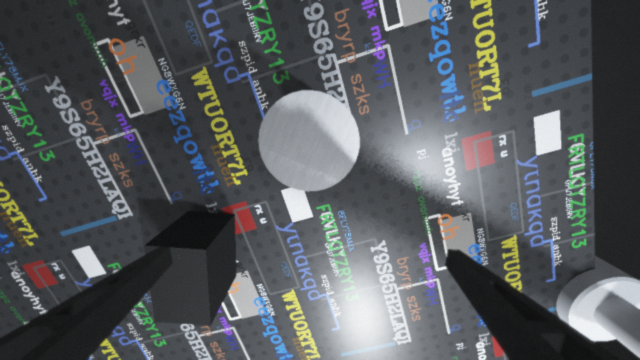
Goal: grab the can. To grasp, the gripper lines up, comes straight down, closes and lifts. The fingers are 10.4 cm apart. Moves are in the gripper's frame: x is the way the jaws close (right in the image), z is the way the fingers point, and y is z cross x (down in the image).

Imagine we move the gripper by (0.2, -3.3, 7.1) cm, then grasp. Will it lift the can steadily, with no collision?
Yes.

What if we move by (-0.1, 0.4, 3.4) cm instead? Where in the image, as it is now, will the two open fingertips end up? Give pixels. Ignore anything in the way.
(208, 225) and (412, 226)

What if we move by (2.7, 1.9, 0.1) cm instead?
(246, 295) and (507, 298)
